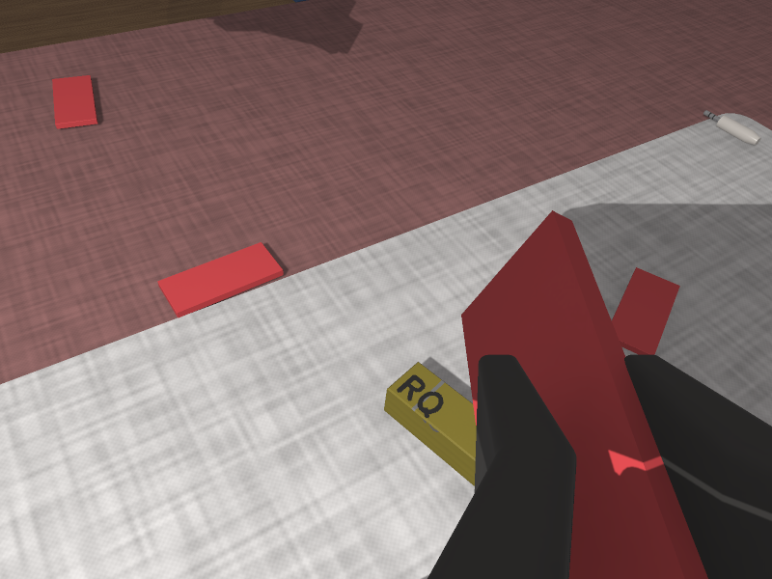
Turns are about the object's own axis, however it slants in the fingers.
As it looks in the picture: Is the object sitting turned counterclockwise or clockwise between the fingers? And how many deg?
Clockwise, 29°

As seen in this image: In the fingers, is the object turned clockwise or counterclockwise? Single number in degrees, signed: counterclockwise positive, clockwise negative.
-29

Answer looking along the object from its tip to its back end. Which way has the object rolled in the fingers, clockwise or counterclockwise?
Counterclockwise

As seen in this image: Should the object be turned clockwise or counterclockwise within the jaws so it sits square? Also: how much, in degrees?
Counterclockwise, 29°
